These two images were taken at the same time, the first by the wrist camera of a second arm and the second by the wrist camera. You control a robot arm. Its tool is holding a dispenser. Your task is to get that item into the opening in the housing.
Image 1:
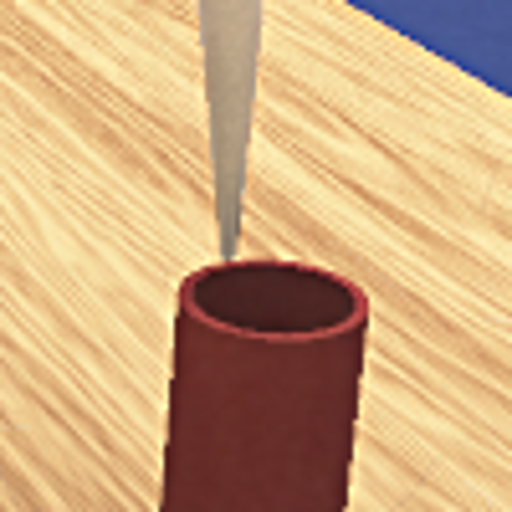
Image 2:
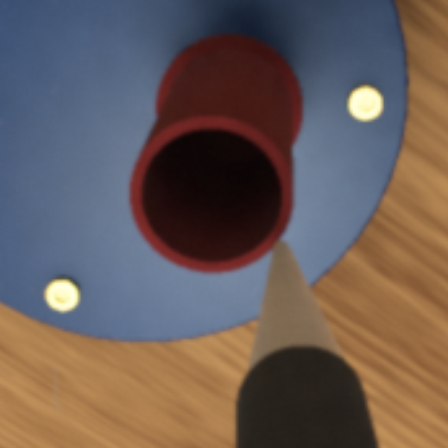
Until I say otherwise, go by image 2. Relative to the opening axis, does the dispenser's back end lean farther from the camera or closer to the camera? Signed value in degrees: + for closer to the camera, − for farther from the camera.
4
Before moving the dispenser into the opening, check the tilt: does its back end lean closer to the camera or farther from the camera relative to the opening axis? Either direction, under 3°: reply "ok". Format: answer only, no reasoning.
closer
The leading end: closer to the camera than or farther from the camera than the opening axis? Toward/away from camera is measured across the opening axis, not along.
farther
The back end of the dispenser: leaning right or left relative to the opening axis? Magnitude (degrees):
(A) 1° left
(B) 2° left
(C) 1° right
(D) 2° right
D
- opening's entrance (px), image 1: [273, 298]
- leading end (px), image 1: [228, 256]
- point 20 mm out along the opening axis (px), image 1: [288, 127]
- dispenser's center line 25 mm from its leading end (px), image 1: [230, 51]
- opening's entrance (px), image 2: [212, 196]
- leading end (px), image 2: [281, 248]
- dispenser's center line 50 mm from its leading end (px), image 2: [301, 409]
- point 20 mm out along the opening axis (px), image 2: [200, 250]
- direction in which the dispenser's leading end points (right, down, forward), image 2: [-0.08, -0.24, 0.97]
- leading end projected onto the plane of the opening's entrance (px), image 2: [281, 247]
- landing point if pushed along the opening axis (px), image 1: [228, 258]
